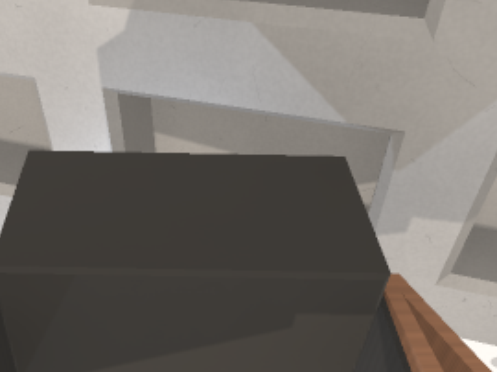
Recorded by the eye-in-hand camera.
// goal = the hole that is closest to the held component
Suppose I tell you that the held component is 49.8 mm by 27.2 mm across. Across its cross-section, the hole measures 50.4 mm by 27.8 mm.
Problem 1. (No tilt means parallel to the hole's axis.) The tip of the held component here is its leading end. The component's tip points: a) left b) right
a
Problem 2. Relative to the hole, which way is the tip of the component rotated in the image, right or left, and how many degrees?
Left, 16 degrees
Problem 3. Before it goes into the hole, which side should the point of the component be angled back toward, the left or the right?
It should be angled back toward the right.
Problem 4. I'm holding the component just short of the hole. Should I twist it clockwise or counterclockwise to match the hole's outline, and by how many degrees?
Counterclockwise, 3 degrees.
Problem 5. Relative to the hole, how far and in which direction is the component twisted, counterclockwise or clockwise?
It's twisted 3° clockwise.
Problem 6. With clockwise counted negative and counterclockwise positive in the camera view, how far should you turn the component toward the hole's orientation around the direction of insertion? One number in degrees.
+3°
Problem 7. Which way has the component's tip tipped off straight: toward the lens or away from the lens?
Away from the lens, by 15°.
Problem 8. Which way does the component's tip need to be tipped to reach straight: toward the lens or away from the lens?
Toward the lens, by 15°.
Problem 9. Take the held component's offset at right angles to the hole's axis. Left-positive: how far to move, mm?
-6.0 mm
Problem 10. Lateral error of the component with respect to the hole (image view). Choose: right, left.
Left
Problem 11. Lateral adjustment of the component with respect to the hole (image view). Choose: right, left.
Right
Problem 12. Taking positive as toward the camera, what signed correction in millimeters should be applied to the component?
-2.7 mm
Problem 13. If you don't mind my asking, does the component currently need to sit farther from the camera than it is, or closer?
farther
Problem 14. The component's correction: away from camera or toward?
Away from the camera.
